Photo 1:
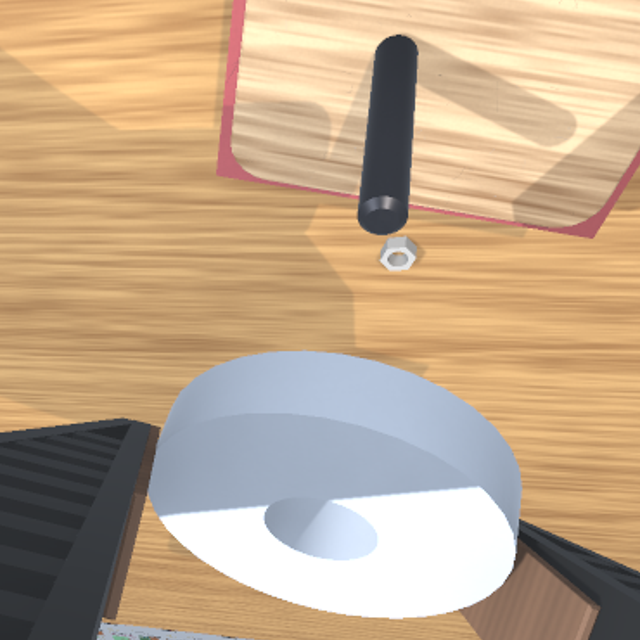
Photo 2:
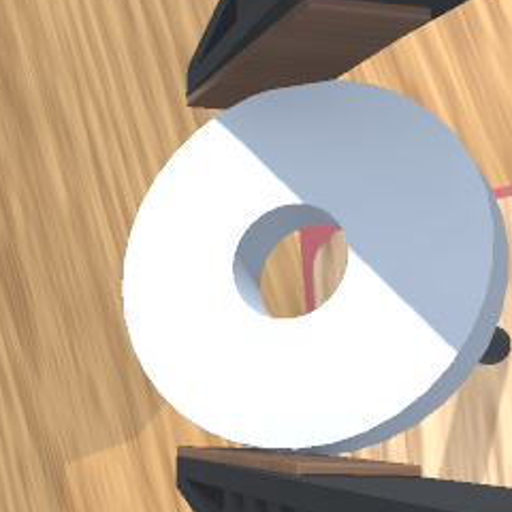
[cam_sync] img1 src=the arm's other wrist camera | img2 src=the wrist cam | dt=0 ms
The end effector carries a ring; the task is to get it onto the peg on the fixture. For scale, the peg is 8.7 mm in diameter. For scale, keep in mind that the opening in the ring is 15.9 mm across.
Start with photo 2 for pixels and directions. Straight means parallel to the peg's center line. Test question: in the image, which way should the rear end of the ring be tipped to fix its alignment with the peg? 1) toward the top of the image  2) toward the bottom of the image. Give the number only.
2
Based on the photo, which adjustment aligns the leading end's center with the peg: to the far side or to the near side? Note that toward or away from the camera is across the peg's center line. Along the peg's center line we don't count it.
Near side
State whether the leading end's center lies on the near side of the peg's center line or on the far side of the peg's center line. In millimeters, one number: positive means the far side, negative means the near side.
3.8
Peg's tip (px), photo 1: (382, 221)
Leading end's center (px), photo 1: (334, 470)
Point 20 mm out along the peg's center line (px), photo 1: (374, 307)
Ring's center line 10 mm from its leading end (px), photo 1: (320, 529)
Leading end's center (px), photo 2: (314, 279)
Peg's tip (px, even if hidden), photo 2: (429, 327)
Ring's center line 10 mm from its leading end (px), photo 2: (289, 261)
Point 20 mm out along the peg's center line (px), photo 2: (396, 317)
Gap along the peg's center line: 50.0 mm
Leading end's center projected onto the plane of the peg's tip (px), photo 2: (412, 311)
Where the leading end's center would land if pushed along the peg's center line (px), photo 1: (360, 229)
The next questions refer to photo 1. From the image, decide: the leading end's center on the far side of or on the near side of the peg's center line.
Far side
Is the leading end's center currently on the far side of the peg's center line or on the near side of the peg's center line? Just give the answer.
Far side
